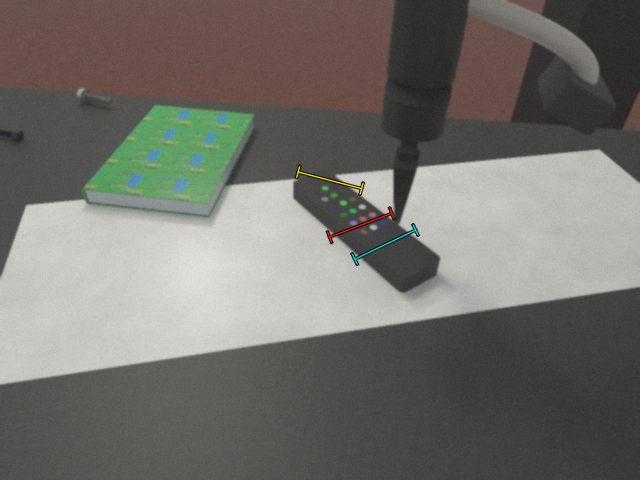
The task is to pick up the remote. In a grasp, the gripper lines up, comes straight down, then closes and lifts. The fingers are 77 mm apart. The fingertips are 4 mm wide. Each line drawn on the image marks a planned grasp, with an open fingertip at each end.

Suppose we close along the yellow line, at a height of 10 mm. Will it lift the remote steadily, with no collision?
No
